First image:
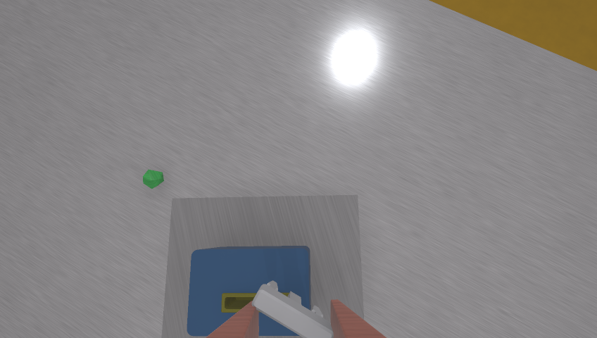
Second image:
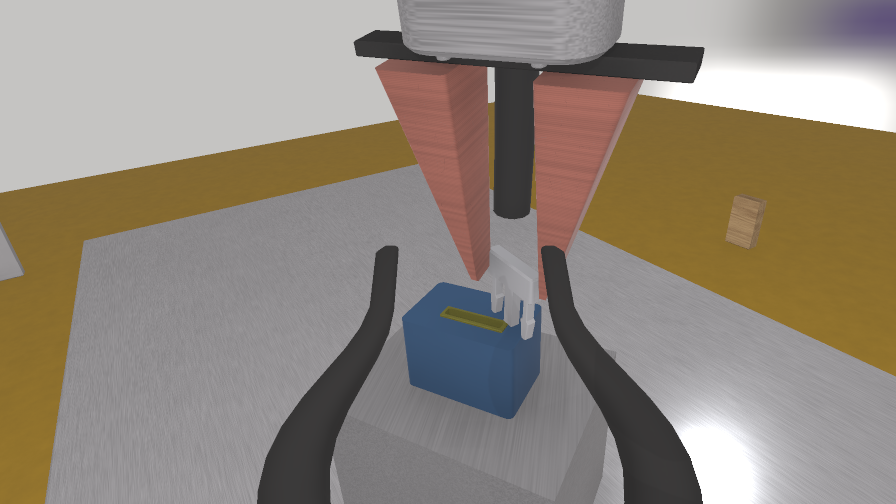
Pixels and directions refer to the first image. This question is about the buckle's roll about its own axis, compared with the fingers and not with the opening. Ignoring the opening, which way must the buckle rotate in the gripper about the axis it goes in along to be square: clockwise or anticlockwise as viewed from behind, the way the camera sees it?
anticlockwise

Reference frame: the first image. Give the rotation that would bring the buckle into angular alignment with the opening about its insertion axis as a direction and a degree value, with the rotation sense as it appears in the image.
anticlockwise 30 deg

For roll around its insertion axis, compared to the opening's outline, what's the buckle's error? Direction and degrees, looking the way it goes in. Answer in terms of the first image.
Clockwise 30°

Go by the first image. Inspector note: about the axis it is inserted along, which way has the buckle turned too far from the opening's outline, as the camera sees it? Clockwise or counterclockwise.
clockwise

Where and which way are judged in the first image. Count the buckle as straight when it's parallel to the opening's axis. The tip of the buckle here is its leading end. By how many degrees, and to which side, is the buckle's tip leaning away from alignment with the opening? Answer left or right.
4 degrees, left

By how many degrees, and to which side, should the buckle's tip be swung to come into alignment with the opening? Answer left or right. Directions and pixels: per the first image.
4 degrees, right

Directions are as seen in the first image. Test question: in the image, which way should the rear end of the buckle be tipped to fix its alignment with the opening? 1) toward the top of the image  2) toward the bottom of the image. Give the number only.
1

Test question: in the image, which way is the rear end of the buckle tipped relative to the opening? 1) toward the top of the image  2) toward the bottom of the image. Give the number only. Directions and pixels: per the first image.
2

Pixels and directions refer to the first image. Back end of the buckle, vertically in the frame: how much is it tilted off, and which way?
2°, down

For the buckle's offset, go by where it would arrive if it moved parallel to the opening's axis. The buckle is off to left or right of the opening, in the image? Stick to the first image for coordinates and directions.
Right

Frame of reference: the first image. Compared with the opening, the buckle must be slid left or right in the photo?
Left

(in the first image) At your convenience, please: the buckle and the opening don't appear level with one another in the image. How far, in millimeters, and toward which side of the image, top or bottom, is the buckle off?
Toward the top, 3 mm
